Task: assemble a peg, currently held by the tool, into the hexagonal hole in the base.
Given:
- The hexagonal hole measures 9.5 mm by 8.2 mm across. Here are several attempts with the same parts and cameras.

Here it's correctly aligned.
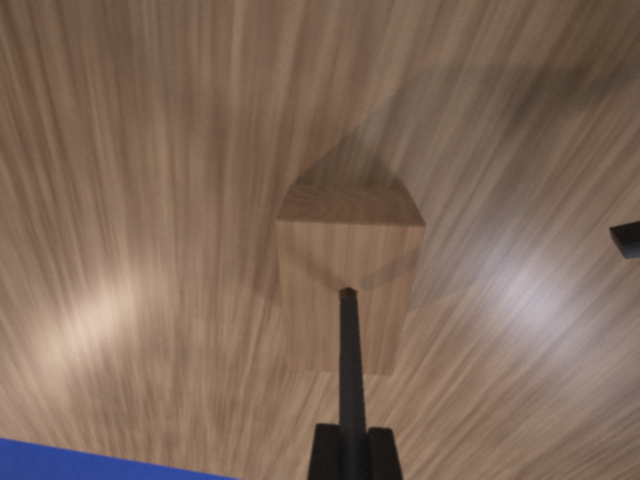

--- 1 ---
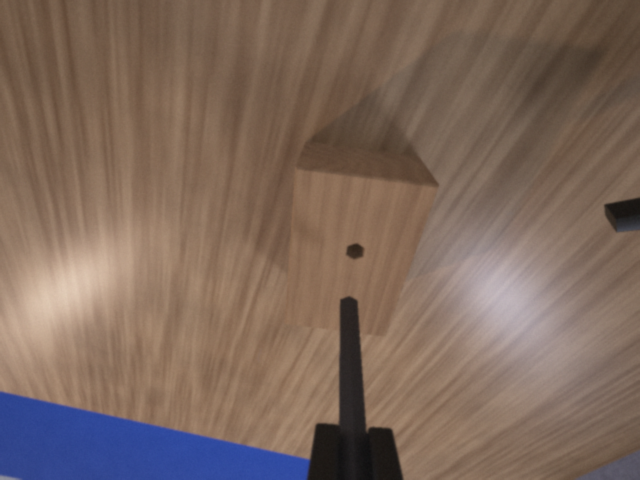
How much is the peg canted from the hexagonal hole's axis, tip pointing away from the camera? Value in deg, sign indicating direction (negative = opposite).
2
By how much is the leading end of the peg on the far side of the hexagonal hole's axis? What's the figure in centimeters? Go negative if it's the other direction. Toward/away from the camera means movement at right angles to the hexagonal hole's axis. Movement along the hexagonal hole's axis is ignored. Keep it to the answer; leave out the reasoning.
1.33
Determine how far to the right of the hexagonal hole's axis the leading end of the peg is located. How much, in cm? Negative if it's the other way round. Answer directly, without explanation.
-0.40
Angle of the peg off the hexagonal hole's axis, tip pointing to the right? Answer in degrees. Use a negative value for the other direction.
0
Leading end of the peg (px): (348, 303)
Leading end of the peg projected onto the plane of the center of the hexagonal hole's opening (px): (347, 273)
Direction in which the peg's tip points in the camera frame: [0.06, -0.51, 0.86]

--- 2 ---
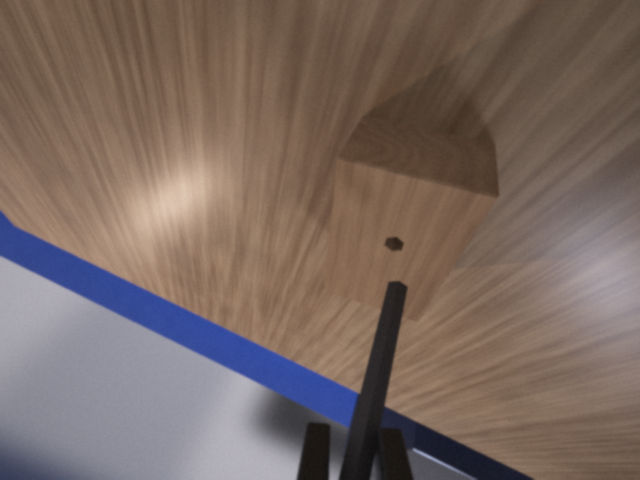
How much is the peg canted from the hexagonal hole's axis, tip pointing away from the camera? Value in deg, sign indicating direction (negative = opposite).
0
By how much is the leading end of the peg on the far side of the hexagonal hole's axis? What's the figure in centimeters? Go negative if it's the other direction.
-0.08
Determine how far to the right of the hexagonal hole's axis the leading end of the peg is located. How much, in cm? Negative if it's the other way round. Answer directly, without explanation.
0.55
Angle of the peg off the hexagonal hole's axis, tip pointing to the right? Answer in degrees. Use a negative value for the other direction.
0
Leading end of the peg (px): (397, 287)
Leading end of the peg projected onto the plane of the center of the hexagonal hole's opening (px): (406, 246)
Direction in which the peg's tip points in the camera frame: [0.35, -0.68, 0.64]

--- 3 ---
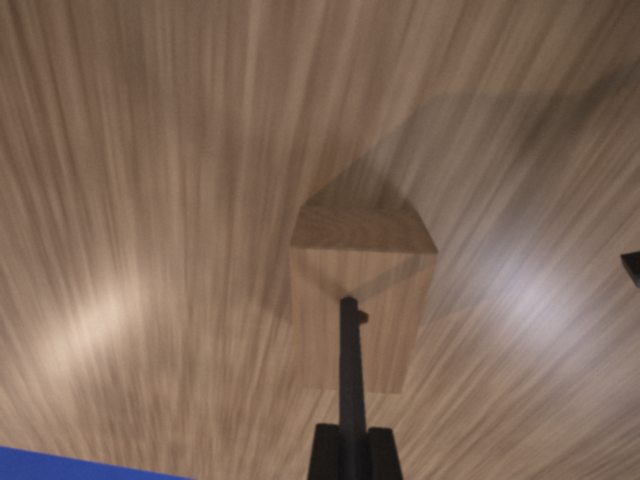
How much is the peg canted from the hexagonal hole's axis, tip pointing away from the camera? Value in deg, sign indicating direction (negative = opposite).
0
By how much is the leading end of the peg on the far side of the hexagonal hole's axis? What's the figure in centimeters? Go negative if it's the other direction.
-1.02
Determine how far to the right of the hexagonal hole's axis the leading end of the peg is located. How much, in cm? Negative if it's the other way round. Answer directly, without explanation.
-0.46
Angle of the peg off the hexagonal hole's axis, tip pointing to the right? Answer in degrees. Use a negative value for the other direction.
0
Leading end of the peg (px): (348, 303)
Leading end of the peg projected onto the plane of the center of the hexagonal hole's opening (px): (348, 301)
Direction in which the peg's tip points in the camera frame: [0.06, -0.51, 0.86]

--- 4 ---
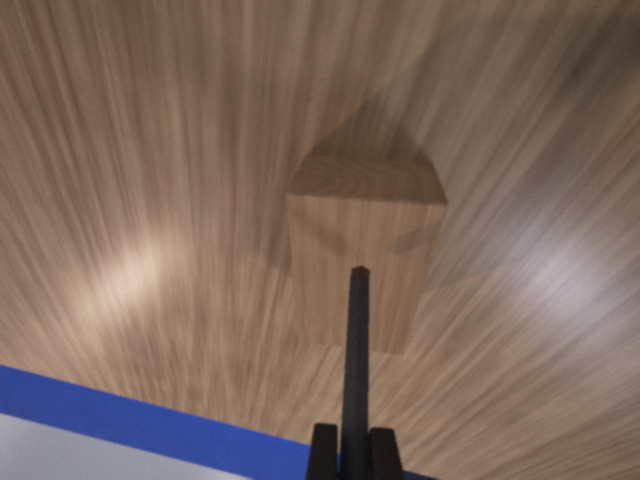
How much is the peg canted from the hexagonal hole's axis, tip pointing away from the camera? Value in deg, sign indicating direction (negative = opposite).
-11
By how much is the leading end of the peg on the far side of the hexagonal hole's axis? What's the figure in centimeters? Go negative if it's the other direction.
-0.55
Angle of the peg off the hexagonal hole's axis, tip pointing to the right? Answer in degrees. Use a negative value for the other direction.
-1
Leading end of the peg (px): (359, 279)
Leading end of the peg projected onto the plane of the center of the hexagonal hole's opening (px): (360, 264)
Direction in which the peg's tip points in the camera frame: [0.12, -0.74, 0.66]

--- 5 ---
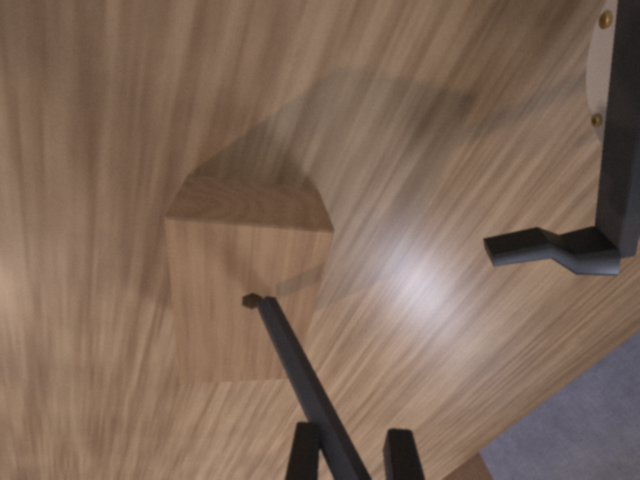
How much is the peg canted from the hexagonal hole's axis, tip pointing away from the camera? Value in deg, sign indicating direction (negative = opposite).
-2
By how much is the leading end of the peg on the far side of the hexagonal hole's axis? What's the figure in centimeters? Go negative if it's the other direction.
-0.17
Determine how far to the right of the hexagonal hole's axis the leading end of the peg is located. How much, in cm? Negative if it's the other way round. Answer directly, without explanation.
0.58
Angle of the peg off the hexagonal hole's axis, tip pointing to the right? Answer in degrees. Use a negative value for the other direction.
-18
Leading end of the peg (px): (266, 303)
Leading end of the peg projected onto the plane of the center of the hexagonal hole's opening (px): (266, 298)
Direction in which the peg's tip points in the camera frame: [-0.47, -0.54, 0.70]

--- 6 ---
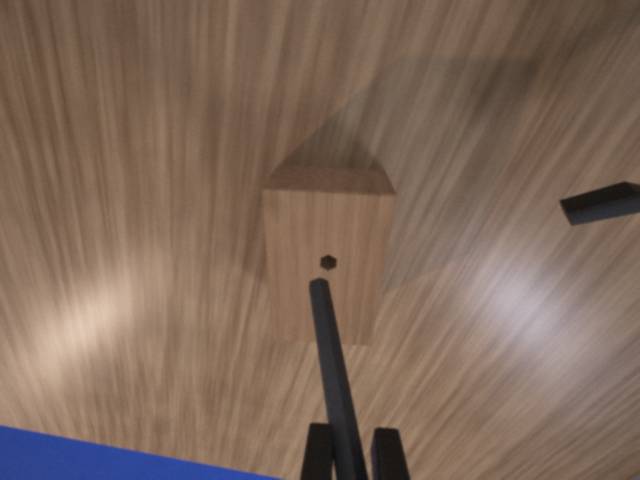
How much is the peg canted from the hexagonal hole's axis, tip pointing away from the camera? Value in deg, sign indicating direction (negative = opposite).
-15
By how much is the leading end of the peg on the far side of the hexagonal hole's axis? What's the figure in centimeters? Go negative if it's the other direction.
-0.60
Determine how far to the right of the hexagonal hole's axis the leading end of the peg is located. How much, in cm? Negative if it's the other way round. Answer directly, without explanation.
-0.37
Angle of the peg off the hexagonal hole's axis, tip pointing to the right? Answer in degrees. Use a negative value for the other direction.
-13
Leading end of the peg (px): (318, 284)
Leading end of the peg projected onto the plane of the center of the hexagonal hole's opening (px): (321, 252)
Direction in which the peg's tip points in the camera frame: [-0.14, -0.69, 0.71]

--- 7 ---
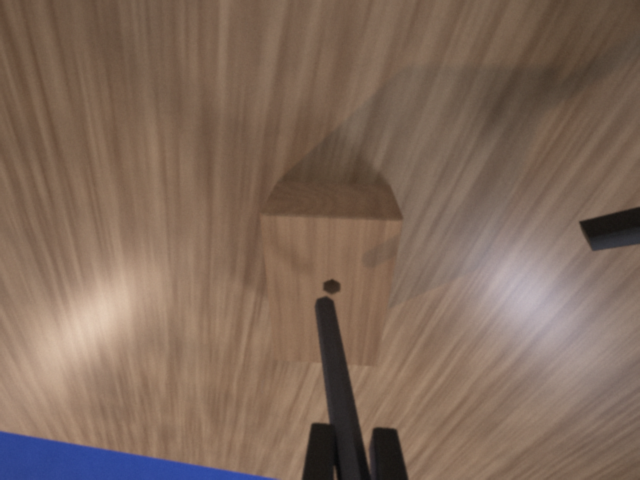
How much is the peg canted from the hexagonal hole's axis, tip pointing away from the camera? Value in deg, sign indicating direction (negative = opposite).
0
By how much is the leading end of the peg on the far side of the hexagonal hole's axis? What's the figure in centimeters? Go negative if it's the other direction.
-0.04
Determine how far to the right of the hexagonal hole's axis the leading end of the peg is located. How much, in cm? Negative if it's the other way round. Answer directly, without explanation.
-0.31
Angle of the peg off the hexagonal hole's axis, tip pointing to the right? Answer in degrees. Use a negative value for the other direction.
-10
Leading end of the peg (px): (324, 303)
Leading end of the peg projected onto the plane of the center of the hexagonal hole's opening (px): (325, 286)
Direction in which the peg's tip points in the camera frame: [-0.11, -0.51, 0.85]
